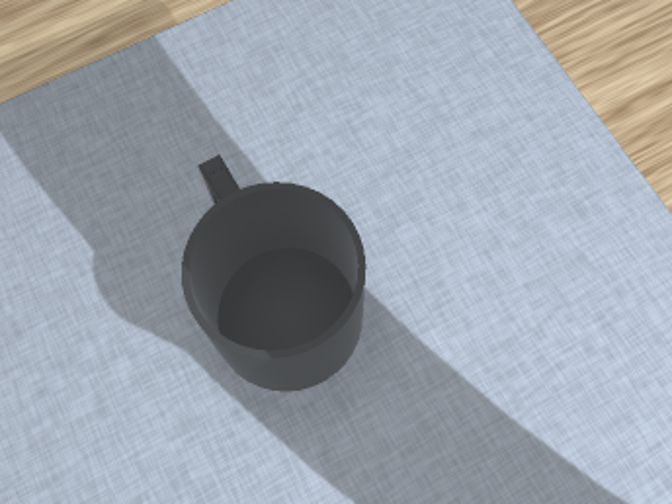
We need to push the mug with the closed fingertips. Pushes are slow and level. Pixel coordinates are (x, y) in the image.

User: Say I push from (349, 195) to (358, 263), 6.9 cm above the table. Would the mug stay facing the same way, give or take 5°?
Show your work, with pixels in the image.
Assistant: In the image, it goes mostly down.
The center of mass is at (276, 287). Projected to the push's height, it's at (271, 268).
The push's line passes right of the center of mass.
Pushing down, right of the center of mass, turns it clockwise.
Answer: No.
